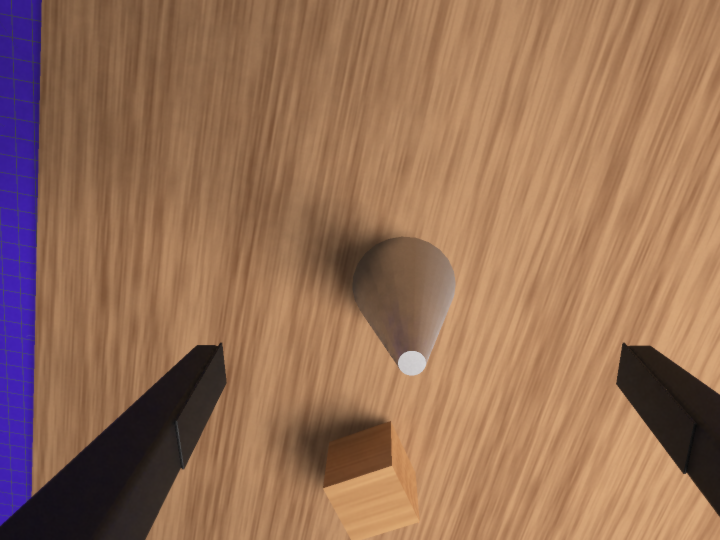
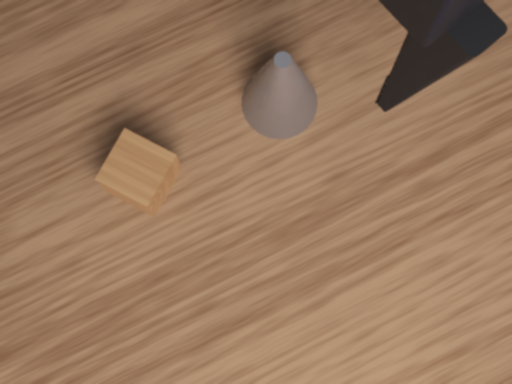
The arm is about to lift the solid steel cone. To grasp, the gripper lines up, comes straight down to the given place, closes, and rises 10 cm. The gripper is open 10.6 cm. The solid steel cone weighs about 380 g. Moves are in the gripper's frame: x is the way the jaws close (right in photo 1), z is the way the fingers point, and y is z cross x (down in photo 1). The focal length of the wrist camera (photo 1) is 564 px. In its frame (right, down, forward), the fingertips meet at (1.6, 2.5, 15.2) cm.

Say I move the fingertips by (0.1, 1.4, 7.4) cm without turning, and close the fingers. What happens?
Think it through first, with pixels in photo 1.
Open fingertips: (278, 304) and (543, 303)
Their height above the table: 2.7 cm
Way in: clear.
The fingers overlap it by 4.3 cm from their tips.
Width at the pads: 3.1 cm
Once gripped, the pads press on it about 15° from head-on.
Weight: about 380 g
Center of mass: (405, 305), 0.3 cm horizontally from the middle of where it's gripped
The pads can hold that.
Answer: It's held firmly, and lifts cleanly.

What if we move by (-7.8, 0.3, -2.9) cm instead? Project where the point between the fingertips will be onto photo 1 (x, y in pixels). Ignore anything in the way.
(85, 436)

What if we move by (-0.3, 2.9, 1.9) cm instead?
(405, 415)

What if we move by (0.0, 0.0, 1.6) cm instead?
(415, 336)

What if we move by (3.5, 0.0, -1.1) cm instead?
(561, 384)
